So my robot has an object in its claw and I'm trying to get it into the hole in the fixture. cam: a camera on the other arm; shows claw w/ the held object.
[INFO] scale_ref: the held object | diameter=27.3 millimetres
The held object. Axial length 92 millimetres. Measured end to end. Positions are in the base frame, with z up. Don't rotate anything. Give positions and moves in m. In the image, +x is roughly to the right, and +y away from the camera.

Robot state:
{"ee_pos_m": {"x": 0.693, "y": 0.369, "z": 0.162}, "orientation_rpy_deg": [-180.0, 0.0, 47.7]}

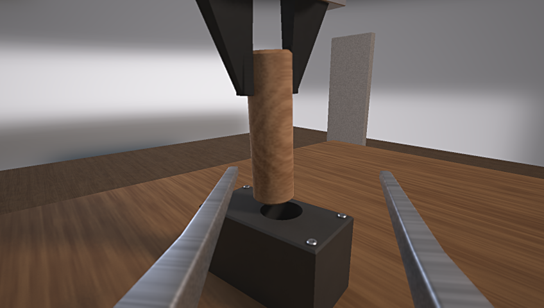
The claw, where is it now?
{"x": 0.693, "y": 0.369, "z": 0.162}
